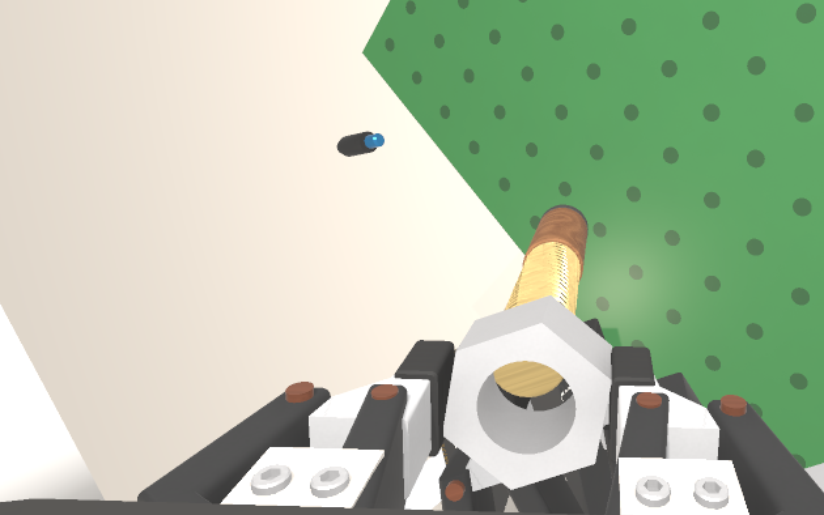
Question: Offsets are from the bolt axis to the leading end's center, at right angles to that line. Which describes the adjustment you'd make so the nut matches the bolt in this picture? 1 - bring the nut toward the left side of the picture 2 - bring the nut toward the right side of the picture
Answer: 1
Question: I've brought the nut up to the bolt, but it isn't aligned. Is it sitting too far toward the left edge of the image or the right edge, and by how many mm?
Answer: The right edge, 2.7 mm
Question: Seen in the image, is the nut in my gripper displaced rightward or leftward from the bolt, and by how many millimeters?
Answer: Rightward, 2.7 mm
